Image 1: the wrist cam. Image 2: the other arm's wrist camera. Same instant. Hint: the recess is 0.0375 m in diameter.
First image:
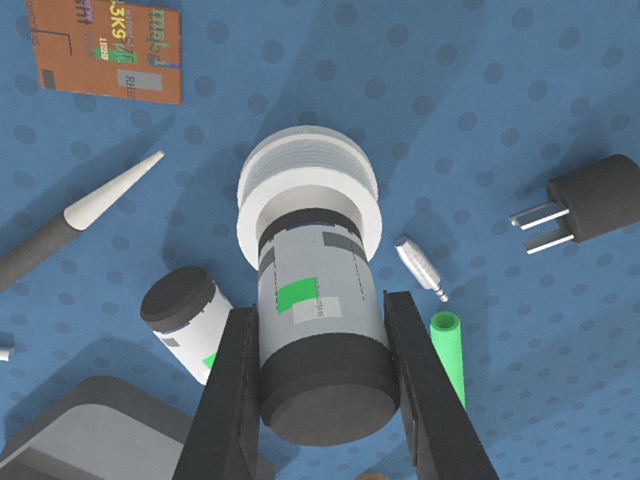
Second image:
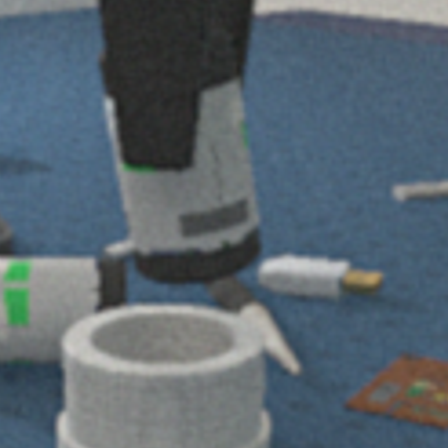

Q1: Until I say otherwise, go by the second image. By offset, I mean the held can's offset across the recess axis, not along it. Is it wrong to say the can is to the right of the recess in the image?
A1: No
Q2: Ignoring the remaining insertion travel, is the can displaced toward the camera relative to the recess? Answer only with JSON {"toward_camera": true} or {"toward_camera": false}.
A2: {"toward_camera": true}
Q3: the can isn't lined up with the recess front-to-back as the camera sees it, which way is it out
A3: forward, toward the camera
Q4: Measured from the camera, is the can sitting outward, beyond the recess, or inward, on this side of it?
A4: Inward
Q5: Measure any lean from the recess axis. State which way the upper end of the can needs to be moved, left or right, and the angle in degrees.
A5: Right, 9.3 degrees
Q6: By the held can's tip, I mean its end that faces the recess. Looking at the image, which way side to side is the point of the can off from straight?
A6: Right
